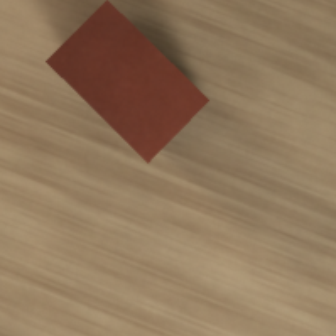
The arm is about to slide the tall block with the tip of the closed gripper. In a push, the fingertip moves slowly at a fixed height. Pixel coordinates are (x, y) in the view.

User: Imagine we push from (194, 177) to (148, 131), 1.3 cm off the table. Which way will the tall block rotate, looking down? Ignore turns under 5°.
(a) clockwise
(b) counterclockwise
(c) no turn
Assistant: a
